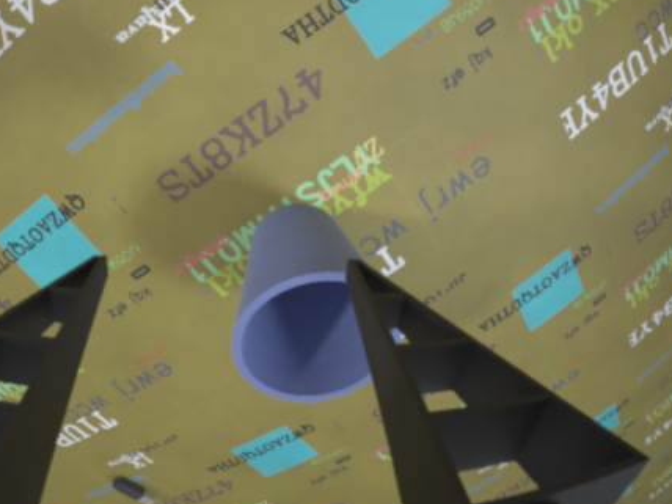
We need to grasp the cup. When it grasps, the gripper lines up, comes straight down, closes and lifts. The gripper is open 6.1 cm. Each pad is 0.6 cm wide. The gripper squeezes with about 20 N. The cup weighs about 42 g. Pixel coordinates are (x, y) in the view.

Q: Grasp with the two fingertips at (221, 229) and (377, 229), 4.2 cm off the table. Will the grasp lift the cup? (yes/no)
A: no
